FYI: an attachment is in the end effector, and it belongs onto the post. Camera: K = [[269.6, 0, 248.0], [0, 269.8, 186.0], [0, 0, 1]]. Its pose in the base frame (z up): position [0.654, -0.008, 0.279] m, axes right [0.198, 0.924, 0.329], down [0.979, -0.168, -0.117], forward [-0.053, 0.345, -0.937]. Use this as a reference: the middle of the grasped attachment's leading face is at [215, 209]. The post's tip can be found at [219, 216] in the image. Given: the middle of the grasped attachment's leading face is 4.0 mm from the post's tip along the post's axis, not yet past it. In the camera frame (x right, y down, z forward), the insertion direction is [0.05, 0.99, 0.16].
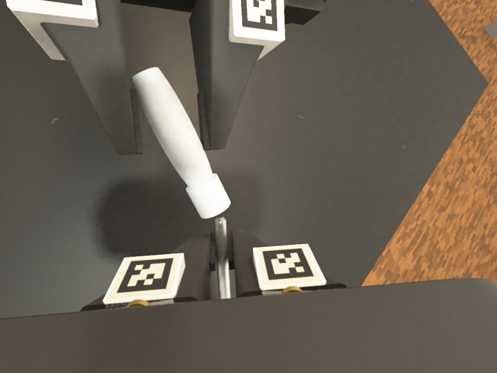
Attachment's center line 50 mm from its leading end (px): [148, 81]
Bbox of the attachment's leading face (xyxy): [201, 200, 230, 219]
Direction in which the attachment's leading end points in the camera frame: [0.40, 0.86, 0.31]
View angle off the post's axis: 75°
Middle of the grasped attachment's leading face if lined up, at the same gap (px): [219, 207]
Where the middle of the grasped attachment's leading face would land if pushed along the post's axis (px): [216, 219]
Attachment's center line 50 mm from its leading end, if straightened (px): [206, 71]
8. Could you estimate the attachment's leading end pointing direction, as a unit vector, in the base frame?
[0.91, 0.33, -0.26]
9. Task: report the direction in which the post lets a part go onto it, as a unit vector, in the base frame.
[0.97, -0.07, -0.25]
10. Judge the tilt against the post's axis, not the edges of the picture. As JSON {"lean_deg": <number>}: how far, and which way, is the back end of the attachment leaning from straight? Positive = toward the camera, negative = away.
{"lean_deg": 7}
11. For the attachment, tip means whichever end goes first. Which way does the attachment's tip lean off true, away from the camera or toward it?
Away
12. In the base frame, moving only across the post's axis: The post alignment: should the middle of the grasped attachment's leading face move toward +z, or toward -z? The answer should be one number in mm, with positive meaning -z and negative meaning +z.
3
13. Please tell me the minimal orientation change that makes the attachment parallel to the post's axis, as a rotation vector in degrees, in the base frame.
[-6, -1, -23]
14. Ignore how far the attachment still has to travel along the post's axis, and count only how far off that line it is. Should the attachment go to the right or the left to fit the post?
It should go to the right.
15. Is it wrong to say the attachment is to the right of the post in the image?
Yes
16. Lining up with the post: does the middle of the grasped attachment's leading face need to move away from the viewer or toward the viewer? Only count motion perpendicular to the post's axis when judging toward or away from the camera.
Away
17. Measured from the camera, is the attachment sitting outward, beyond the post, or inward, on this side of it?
Inward
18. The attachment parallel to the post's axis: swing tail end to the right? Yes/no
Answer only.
Yes
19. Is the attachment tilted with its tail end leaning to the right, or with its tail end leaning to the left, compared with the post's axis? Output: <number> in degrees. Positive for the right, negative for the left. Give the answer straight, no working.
-22
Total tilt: 23°
